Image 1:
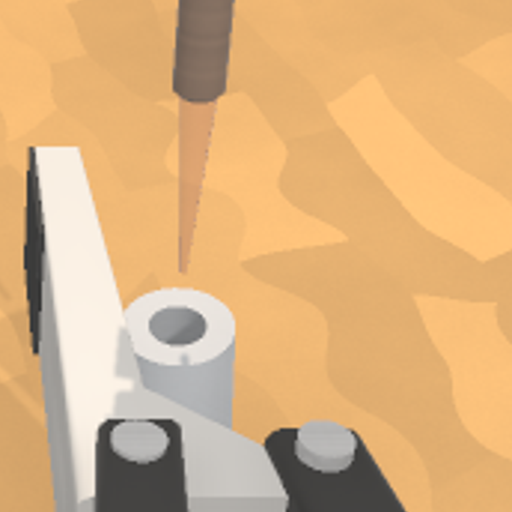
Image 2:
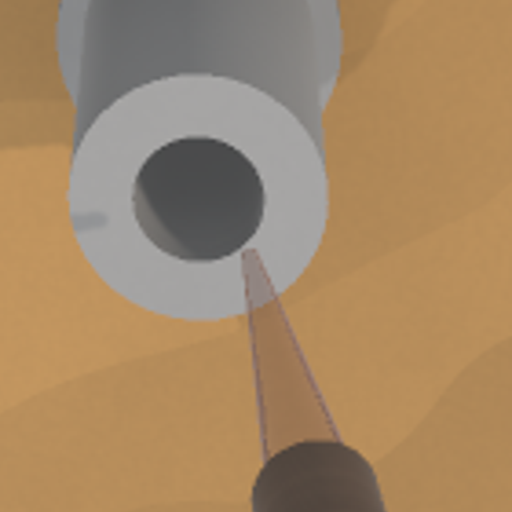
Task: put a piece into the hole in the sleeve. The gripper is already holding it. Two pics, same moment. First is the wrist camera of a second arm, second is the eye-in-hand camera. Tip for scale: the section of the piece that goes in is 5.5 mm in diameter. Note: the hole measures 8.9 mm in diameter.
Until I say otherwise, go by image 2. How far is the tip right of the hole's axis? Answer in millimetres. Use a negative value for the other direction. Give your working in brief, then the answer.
Tip at (250, 255), hole at (198, 200)
Gap along the axis ≈ 8.0 mm
Pushed straight in, it lands at (248, 208)
Its miss has a component of 50.0 px right
Scale that way ≈ 14.82 px/mm
Offset = 50.0 / 14.82 = 3.4 mm
Final answer: 3.4
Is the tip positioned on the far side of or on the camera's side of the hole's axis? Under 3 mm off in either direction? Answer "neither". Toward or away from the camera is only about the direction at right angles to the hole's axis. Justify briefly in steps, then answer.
Image 2: tip at (250, 255), hole at (198, 200)
Image 1: tip at (182, 271), hole at (177, 325)
Let g be the gap along the axis, d the offset away from image 2's camera, and s the offset to the right in image 2
s ≈ 3.4 mm
In image 2 it looks 3.5 mm out along the axis: 0.37 g + 0.93 d - 0.02 s = 3.5
In image 1 it looks 8.2 mm out along the axis: 0.74 g - 0.04 d + 0.68 s = 8.2
Solving: g = 8.0 mm, d = 0.7 mm
Final answer: neither
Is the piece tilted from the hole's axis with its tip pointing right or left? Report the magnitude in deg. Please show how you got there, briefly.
Tip at (250, 255)
30 mm back along its center line: (312, 487)
If it were straight, that would be at (255, 461)
The difference has a component of 56.9 px right
At about 17.25 px/mm, that's 56.9 / 17.25 = 3.3 mm
Its tail end leans asin(3.3 / 30) = 6° that way, so its tip points left
Final answer: 6° left
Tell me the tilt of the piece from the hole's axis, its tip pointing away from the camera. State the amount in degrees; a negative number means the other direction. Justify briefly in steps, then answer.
If it were straight, the piece would be seen about 23° from end-on
It's seen about 27° from end-on
Its tail end leans 27 - 23 = 4° away from the camera, so its tip points towards the camera
Final answer: -4
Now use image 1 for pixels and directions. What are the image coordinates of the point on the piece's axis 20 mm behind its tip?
(192, 156)
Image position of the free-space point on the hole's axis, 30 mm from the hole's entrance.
(178, 167)
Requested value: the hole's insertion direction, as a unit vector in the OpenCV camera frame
[0.10, 0.78, 0.61]
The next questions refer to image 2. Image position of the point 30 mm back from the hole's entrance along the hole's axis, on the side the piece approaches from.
(197, 392)
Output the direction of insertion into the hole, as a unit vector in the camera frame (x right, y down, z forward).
[-0.06, -0.56, 0.83]
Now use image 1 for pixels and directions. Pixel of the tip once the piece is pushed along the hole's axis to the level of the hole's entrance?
(182, 311)
